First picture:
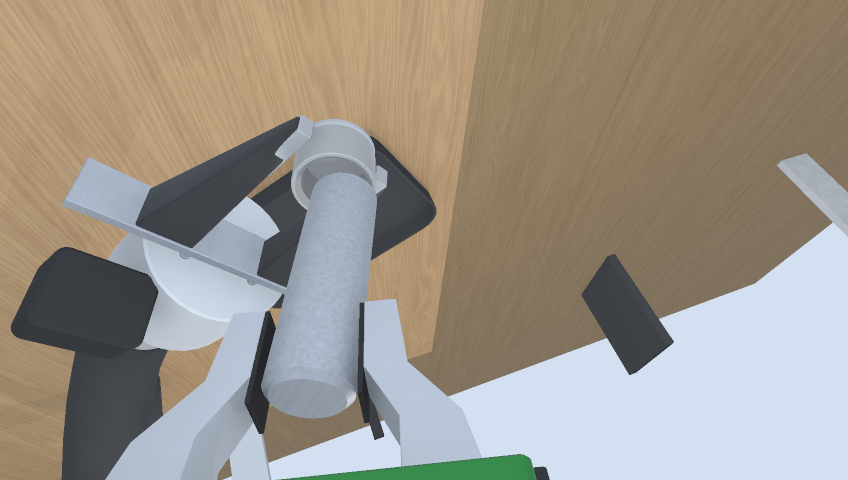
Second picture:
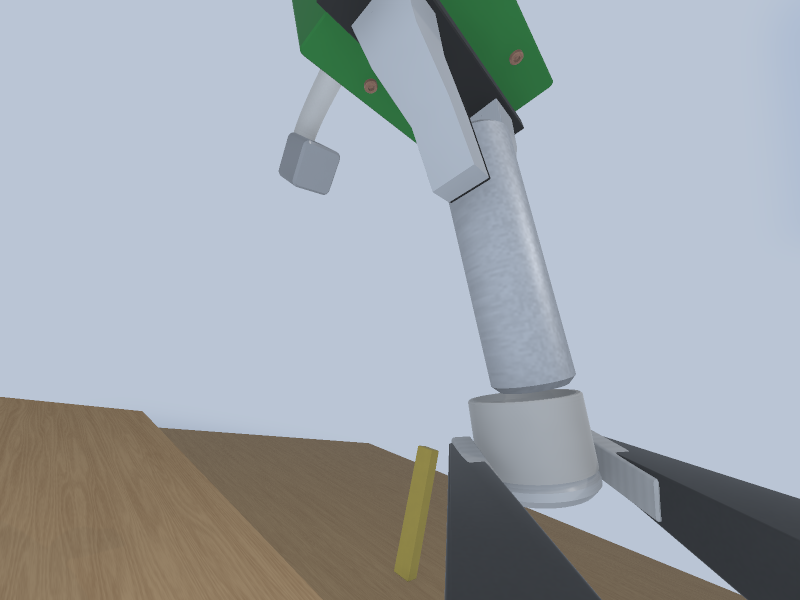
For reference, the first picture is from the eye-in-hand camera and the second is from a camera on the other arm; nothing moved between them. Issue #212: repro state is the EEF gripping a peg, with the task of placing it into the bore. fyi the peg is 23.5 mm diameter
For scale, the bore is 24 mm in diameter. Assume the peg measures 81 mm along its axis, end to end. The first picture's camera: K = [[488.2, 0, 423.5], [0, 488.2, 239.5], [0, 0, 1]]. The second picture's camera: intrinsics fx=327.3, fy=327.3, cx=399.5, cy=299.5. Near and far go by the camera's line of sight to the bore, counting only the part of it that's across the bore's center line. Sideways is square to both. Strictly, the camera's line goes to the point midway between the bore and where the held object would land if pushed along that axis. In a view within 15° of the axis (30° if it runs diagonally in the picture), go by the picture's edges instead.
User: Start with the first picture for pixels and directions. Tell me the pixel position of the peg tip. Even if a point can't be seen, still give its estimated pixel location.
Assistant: (345, 195)

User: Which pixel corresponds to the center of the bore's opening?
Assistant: (334, 188)

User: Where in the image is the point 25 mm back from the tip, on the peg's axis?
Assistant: (336, 243)

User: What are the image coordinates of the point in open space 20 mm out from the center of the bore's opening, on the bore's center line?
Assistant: (331, 225)

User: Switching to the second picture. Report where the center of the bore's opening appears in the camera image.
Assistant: (522, 395)

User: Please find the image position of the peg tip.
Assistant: (533, 386)

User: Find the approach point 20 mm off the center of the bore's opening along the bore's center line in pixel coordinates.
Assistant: (509, 326)

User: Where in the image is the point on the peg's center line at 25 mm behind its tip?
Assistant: (512, 303)

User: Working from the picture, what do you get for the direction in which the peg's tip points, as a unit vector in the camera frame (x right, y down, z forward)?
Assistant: [0.19, 0.97, -0.17]

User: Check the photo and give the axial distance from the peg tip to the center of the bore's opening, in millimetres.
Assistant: 1.9

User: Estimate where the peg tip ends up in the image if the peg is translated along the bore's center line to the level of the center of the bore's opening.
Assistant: (534, 393)

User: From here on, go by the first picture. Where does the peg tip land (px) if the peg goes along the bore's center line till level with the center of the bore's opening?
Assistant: (345, 192)

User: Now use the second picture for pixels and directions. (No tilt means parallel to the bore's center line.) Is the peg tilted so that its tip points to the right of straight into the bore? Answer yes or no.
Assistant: yes

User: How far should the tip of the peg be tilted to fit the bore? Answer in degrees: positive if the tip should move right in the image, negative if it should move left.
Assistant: -3.3°

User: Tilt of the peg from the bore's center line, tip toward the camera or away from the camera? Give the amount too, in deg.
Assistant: 4.1° away

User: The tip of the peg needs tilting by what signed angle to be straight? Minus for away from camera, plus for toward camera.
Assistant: +4.1°

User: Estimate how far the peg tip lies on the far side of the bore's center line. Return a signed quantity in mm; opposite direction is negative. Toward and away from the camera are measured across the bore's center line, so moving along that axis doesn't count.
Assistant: 2.7

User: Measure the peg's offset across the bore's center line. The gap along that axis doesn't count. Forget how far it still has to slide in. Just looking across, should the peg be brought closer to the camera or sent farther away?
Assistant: closer

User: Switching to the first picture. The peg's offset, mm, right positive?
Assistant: 4.1 mm

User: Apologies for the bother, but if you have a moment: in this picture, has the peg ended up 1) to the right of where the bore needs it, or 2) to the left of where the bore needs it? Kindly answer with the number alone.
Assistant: 1
